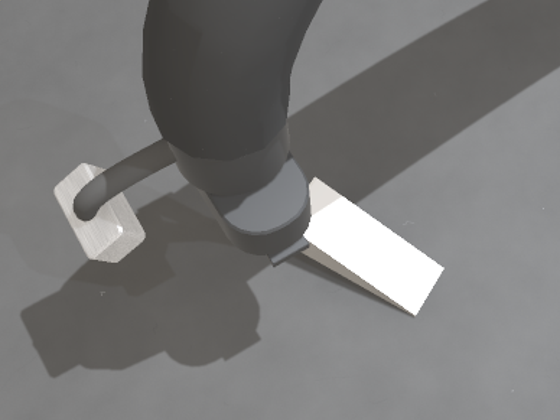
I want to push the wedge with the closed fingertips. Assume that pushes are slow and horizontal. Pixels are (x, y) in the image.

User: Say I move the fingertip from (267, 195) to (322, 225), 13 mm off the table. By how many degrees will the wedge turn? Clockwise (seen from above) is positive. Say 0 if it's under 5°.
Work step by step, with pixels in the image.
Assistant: In the image, it goes mostly right.
The center of mass is at (346, 239).
The push's line passes through the center of mass.
Pushing right, through the center of mass, slides it with almost no turn.
Answer: 0
